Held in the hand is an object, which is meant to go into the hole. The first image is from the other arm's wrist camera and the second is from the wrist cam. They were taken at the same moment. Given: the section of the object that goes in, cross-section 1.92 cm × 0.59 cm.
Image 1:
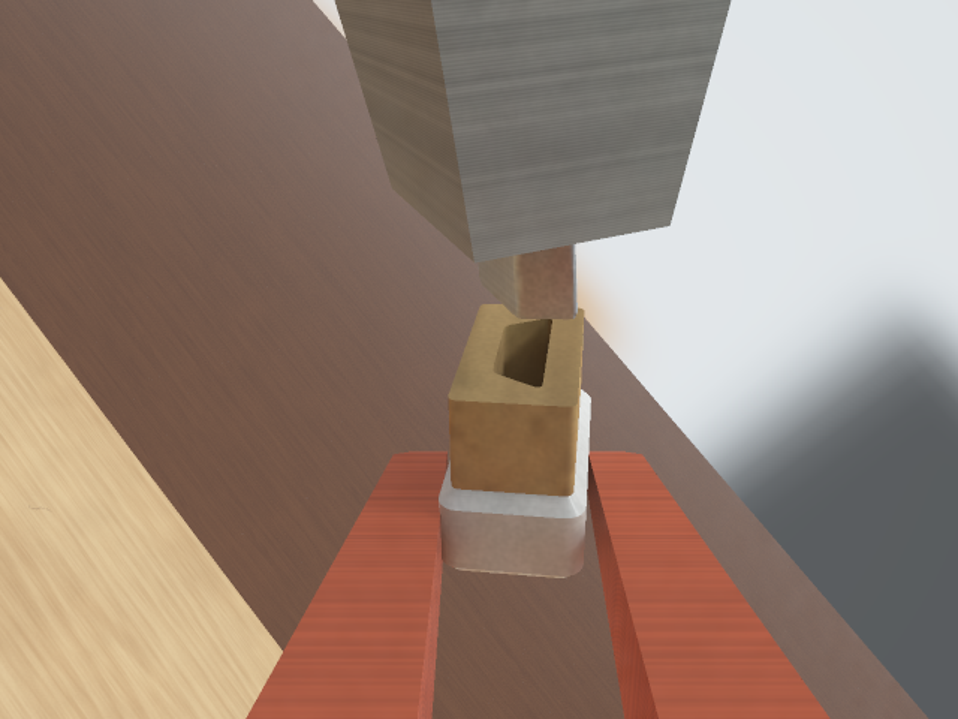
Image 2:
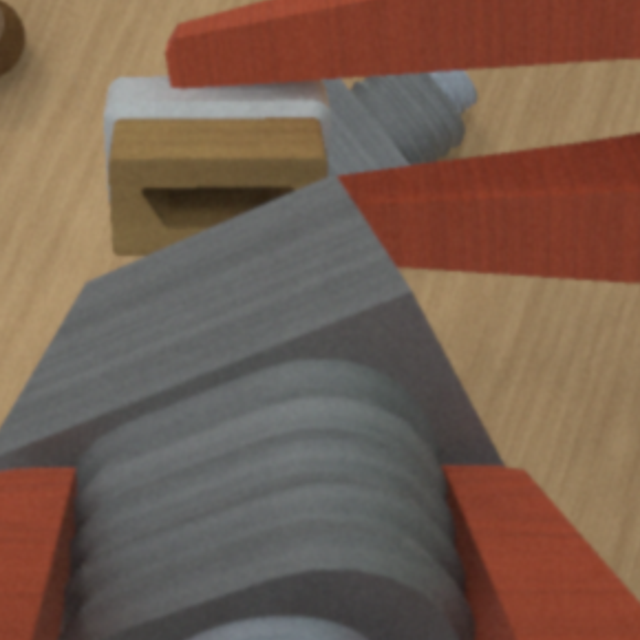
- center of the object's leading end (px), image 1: [520, 295]
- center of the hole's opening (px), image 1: [523, 348]
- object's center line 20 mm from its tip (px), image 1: [510, 120]
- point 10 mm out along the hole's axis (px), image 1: [524, 272]
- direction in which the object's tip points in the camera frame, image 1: [0.07, 0.90, 0.42]
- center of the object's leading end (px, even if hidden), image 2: [245, 241]
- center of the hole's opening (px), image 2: [217, 208]
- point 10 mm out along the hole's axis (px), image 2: [218, 248]
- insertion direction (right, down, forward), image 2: [0.00, -0.54, 0.84]
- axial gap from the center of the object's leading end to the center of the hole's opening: 8.5 mm
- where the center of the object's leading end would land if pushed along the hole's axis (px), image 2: [243, 208]
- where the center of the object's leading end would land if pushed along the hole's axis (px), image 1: [520, 360]

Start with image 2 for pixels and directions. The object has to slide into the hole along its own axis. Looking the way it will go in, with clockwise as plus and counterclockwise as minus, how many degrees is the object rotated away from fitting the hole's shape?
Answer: -27°

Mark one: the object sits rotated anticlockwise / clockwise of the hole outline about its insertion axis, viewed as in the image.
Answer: anticlockwise

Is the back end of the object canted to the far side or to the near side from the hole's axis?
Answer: far side

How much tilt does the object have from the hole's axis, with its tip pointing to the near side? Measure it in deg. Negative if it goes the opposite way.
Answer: 4

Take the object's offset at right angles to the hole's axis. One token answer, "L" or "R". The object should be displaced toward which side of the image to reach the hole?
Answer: L

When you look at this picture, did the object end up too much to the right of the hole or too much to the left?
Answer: right

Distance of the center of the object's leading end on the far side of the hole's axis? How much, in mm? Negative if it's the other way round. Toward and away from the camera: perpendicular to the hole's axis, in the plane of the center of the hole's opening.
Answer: 0.1

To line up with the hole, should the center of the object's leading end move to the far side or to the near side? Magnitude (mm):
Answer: 0.1 mm to the near side
